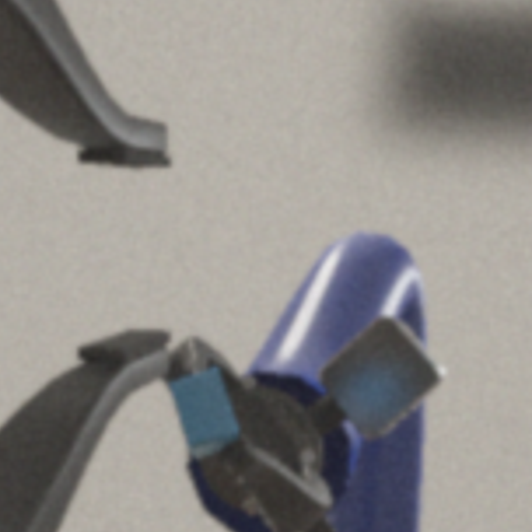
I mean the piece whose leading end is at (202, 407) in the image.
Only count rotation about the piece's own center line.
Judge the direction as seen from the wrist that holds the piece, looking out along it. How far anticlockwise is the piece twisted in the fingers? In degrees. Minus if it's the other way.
19
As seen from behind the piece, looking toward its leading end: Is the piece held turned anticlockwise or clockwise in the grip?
Anticlockwise
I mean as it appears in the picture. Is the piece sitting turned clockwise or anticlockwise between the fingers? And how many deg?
19° clockwise
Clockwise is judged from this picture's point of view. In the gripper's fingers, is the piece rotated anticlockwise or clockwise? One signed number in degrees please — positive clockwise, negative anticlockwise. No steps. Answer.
19
